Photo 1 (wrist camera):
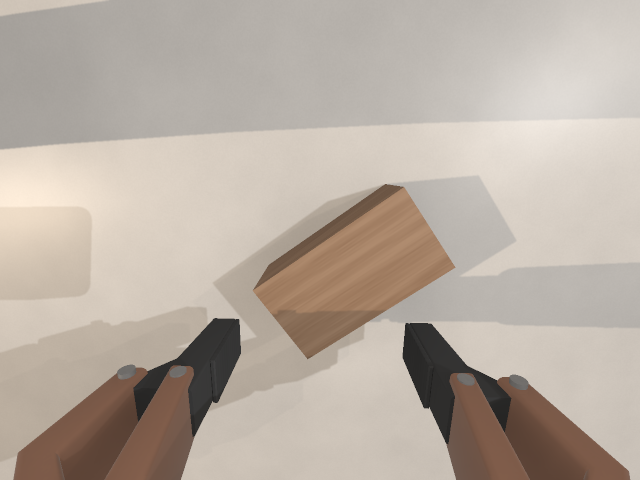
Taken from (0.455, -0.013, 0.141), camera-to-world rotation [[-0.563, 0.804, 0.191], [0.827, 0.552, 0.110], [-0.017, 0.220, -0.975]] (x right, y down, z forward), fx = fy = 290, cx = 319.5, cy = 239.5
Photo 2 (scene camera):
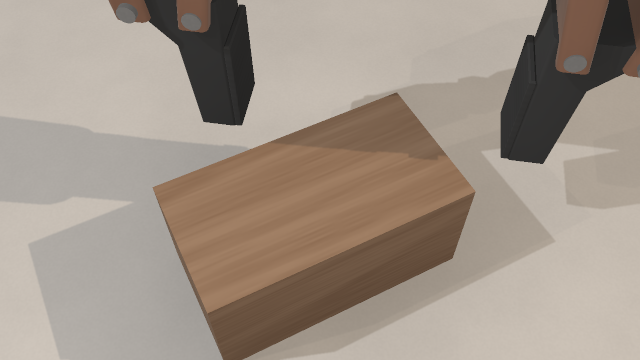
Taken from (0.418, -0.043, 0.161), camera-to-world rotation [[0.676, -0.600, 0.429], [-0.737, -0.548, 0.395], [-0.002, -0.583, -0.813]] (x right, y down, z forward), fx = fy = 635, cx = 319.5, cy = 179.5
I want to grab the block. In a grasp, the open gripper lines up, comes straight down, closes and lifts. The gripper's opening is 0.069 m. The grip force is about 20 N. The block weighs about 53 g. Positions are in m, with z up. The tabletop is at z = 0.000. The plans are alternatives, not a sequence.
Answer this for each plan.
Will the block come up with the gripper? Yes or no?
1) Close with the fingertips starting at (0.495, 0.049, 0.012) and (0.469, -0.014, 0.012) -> Yes
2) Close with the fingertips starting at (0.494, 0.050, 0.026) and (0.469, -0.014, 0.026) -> Yes
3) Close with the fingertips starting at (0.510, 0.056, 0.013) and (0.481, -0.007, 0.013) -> Yes
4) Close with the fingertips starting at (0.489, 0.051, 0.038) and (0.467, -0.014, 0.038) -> No
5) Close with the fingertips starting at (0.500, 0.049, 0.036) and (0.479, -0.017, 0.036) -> No
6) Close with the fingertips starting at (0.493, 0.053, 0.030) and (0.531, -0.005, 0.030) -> No
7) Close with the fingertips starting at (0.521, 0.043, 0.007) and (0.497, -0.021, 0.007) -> Yes
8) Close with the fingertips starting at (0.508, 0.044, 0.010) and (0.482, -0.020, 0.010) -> Yes
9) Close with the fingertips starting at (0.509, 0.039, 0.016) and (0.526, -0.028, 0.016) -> No
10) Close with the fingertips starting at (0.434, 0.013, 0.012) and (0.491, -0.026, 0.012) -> No
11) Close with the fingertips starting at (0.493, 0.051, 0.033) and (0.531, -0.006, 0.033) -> No
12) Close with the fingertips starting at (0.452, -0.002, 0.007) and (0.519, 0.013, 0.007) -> No
